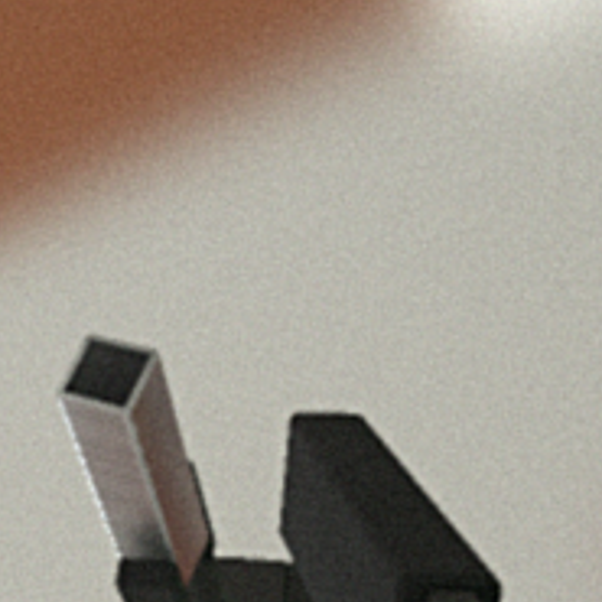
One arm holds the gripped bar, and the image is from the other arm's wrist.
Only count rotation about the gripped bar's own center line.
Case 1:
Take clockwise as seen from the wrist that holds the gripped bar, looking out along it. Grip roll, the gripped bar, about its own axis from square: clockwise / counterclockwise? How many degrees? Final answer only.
counterclockwise, 14.0 deg

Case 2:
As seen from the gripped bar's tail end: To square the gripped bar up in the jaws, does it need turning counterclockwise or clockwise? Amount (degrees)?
clockwise, 14.0 deg

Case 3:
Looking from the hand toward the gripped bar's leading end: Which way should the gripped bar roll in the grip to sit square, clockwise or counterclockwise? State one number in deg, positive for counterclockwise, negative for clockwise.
-14.0
